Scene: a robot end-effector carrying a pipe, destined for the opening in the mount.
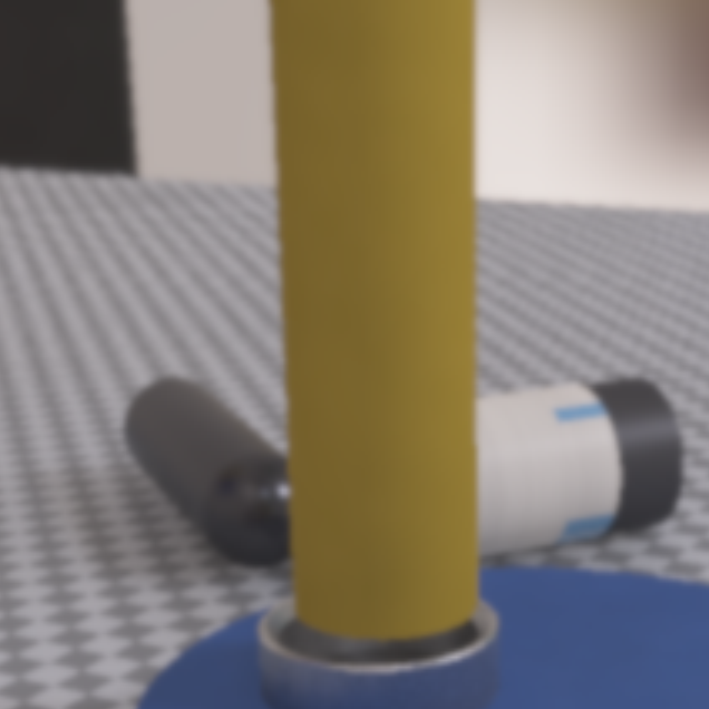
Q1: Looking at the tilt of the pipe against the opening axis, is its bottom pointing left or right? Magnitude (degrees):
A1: 0 degrees
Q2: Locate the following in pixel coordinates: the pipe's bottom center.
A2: x=385, y=604
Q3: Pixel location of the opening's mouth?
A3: x=378, y=621
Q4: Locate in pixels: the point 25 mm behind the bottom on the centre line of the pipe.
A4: x=382, y=452
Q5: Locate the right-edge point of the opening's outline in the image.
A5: x=478, y=618
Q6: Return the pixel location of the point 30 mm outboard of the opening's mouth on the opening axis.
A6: x=373, y=437
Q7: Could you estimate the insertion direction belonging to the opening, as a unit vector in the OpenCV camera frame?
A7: [0.03, 0.92, 0.39]
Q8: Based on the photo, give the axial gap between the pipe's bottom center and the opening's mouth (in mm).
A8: 3
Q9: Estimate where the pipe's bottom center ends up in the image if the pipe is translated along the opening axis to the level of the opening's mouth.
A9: x=385, y=620
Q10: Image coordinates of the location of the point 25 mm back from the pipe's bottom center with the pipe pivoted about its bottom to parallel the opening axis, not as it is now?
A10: x=381, y=451
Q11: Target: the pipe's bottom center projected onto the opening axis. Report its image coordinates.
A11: x=377, y=605
